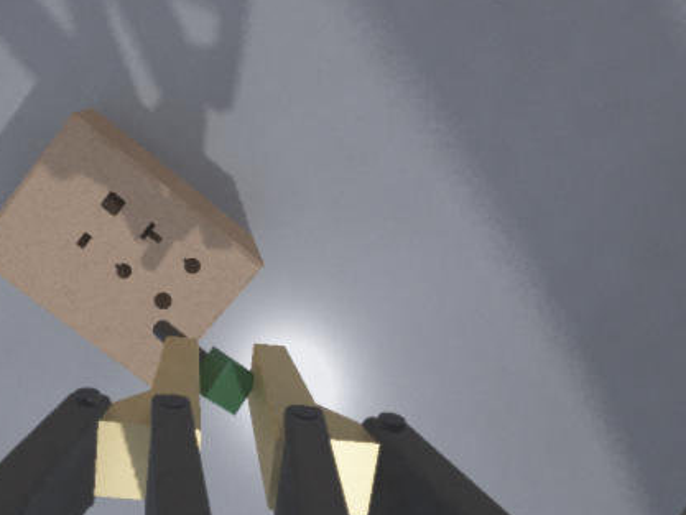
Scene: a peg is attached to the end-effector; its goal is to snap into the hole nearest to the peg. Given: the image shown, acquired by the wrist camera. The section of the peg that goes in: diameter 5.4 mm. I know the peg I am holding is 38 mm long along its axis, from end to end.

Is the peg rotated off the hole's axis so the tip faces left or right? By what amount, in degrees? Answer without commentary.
left, 27 deg
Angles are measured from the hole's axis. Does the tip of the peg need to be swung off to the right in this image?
Yes.
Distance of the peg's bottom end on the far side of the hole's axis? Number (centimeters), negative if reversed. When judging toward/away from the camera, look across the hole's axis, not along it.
0.0
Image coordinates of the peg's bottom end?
(161, 329)
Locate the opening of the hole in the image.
(162, 301)
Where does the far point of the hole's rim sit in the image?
(161, 309)
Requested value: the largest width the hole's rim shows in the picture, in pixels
18 px
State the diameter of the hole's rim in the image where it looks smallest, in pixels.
17 px
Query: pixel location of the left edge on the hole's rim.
(153, 299)
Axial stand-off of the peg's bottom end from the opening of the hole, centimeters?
2.4 cm
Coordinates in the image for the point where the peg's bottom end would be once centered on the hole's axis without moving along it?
(159, 328)
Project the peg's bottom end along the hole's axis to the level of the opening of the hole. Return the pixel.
(165, 301)
